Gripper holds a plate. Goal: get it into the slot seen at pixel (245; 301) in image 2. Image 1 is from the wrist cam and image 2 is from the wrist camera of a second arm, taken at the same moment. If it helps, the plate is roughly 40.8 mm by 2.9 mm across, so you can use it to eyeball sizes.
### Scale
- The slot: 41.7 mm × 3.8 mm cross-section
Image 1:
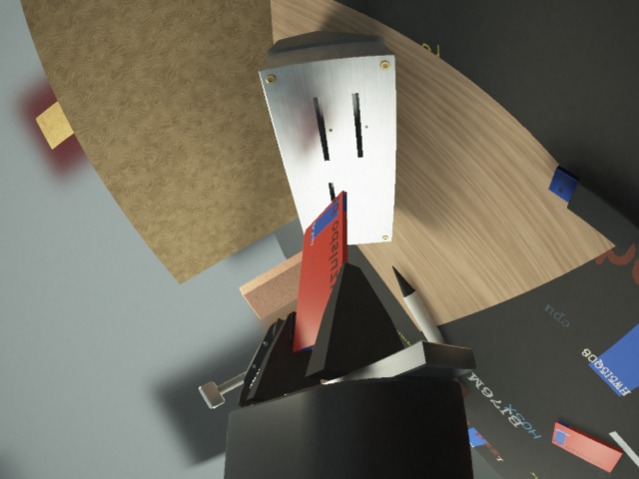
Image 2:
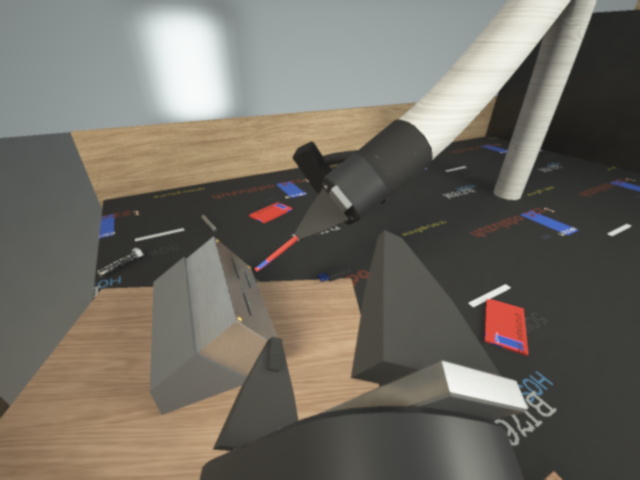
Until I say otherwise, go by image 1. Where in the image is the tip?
(324, 212)

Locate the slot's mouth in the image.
(334, 205)

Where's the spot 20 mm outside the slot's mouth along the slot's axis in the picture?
(334, 226)

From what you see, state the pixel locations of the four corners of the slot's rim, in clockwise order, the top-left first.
(327, 182), (333, 181), (339, 225), (334, 226)

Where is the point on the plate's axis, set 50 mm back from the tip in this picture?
(319, 294)

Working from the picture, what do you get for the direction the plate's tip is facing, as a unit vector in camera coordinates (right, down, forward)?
[0.05, -0.81, 0.58]

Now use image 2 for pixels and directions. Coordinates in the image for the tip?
(261, 266)

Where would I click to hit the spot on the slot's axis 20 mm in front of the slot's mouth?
(261, 288)

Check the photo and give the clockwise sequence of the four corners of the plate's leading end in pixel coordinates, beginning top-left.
(254, 268), (265, 262), (266, 264), (256, 271)

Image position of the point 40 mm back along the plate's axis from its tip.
(290, 242)

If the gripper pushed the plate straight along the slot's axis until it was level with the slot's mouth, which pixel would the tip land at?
(239, 285)

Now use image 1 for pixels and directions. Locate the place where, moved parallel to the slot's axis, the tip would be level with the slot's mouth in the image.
(324, 179)

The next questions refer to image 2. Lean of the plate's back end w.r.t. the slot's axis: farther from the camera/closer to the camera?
closer

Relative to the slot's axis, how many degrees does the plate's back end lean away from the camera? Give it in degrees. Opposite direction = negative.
-5

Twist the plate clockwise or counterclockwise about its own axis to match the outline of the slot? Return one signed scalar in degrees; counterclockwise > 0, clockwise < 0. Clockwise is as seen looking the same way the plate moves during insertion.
39

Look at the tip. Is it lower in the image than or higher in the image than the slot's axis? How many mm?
higher, 17.1 mm

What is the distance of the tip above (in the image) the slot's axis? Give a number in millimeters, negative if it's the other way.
17.1

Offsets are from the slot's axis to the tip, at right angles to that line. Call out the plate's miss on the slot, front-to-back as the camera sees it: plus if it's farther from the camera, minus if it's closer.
+16.3 mm

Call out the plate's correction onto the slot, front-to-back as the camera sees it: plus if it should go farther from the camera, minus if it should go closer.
-16.3 mm

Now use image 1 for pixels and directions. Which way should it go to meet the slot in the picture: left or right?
Right

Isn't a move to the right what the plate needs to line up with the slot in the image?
Yes
